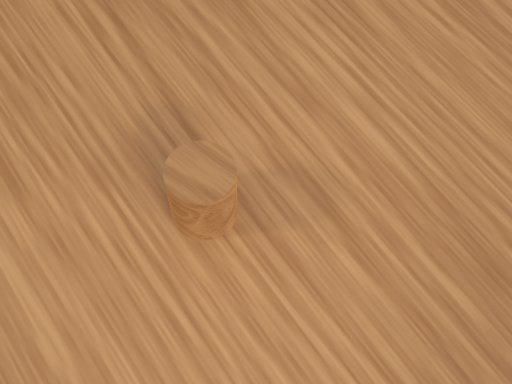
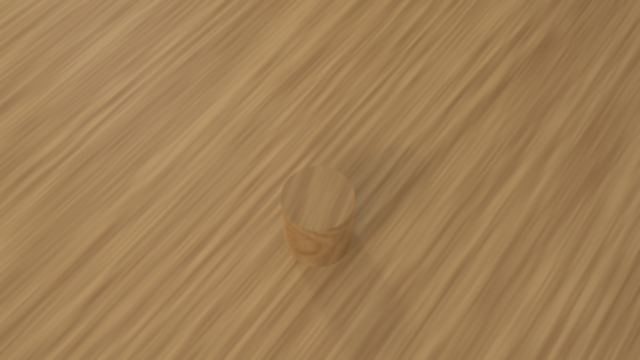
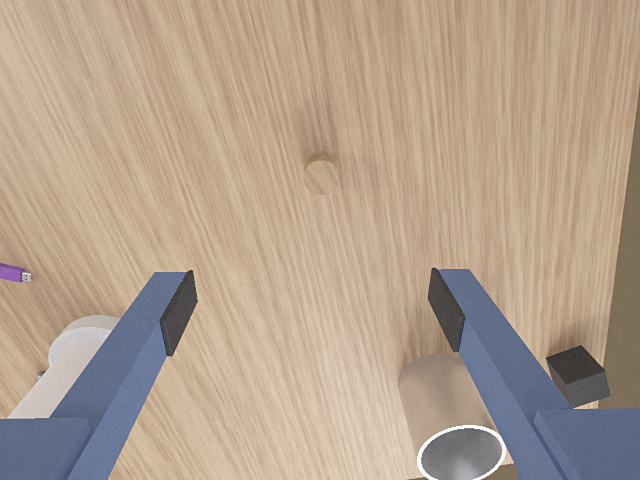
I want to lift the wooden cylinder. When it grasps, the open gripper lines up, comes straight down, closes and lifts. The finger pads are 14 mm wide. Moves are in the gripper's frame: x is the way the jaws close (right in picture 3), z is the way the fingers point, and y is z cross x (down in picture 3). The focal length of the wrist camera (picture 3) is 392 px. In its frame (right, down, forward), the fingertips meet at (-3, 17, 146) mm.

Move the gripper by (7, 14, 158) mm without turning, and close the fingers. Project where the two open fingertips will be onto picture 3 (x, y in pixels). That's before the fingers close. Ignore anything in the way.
(264, 191) and (379, 190)

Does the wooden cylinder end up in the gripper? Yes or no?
No
